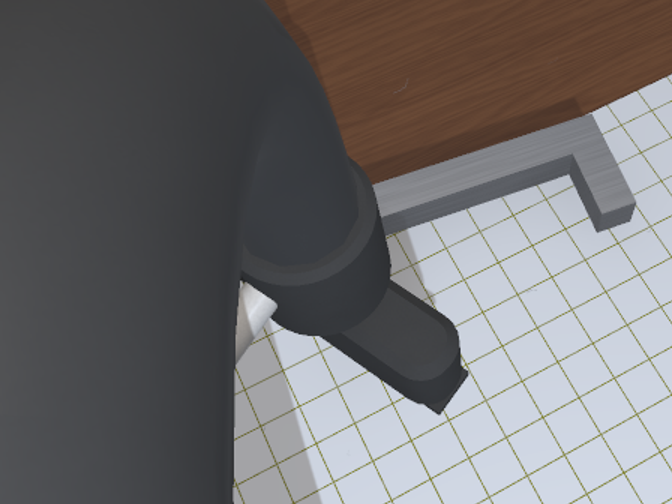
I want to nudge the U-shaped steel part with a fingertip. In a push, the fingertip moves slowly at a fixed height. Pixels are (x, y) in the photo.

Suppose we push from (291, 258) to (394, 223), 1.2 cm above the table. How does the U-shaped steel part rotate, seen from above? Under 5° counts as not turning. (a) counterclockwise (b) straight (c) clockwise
b
